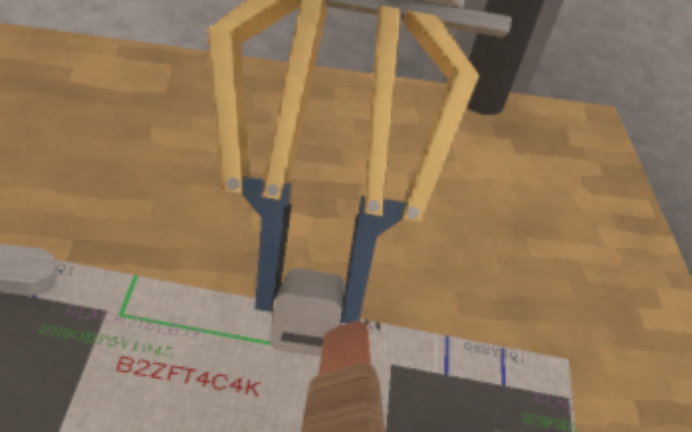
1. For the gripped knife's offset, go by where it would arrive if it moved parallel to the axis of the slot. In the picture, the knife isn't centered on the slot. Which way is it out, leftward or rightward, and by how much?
Rightward, 14.9 mm
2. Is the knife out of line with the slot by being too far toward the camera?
Yes
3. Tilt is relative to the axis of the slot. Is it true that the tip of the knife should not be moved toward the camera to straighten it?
No
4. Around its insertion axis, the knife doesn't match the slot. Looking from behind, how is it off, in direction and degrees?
Counter-clockwise by 25°
